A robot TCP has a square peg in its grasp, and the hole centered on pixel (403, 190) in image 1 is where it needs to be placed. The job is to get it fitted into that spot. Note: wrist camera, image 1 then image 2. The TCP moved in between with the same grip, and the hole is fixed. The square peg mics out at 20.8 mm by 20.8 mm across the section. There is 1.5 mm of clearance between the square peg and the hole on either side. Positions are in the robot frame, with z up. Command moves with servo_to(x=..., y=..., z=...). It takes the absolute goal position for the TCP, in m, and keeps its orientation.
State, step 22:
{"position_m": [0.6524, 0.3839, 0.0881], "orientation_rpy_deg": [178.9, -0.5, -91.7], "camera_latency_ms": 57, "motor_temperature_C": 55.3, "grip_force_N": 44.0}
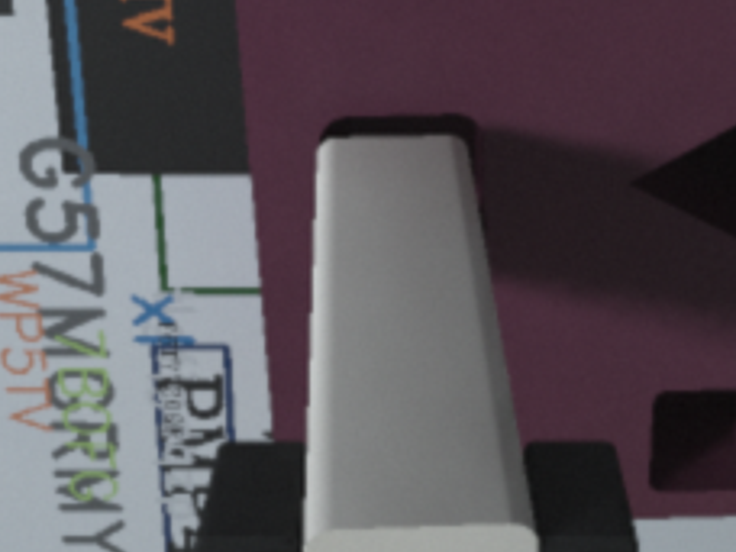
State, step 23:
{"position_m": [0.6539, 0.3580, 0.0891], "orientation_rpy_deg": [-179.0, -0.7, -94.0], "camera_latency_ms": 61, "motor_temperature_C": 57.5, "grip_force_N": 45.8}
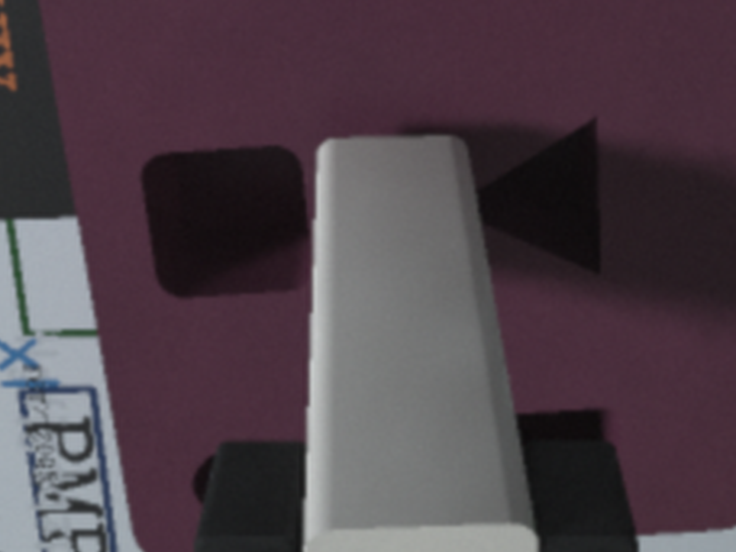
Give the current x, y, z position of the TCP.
[0.6539, 0.3580, 0.0891]
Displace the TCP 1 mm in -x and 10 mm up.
servo_to(x=0.6529, y=0.3580, z=0.0991)
